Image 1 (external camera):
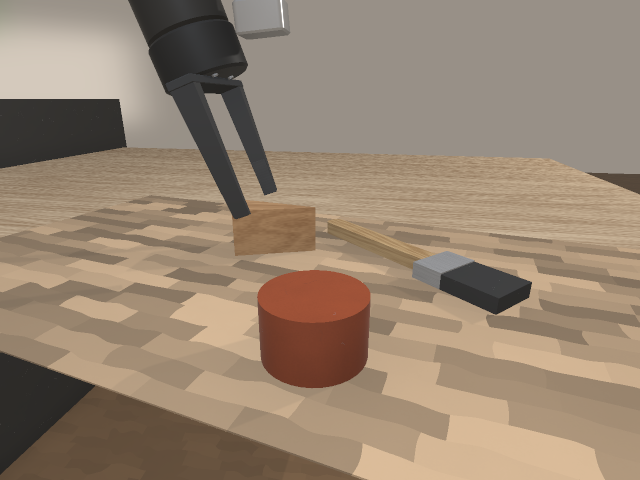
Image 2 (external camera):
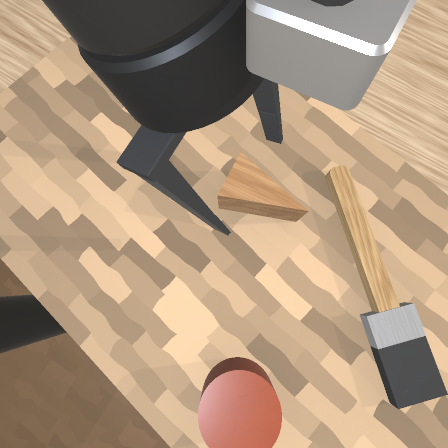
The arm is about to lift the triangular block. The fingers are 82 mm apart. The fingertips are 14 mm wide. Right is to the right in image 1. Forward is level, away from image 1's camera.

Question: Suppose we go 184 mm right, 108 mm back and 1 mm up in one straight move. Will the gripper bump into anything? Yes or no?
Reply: No
